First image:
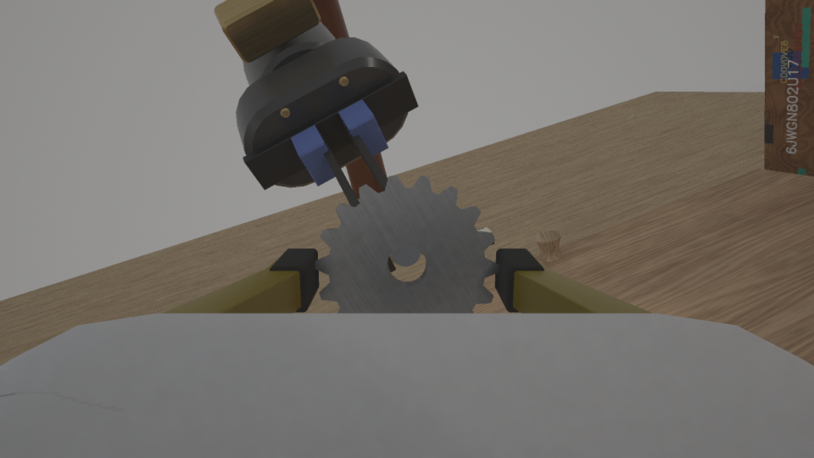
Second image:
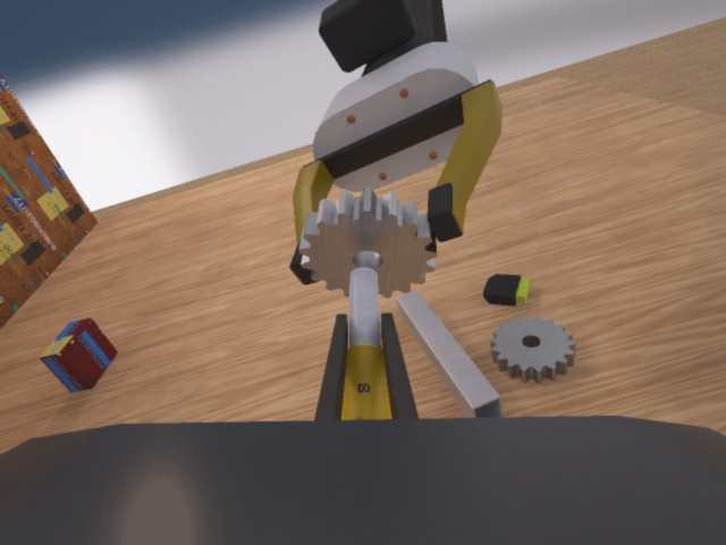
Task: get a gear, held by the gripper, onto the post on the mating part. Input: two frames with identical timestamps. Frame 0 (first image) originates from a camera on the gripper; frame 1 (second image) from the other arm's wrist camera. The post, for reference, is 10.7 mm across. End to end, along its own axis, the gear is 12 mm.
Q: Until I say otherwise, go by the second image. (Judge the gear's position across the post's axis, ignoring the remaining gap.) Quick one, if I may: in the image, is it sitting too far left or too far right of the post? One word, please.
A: right

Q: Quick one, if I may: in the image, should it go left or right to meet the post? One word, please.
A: left

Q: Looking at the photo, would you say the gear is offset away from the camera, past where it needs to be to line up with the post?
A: Yes

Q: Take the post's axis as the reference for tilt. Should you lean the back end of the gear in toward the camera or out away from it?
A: away

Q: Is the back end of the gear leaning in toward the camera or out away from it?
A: toward

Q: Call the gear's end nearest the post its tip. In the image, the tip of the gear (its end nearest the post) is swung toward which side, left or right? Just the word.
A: left

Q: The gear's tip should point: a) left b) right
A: b
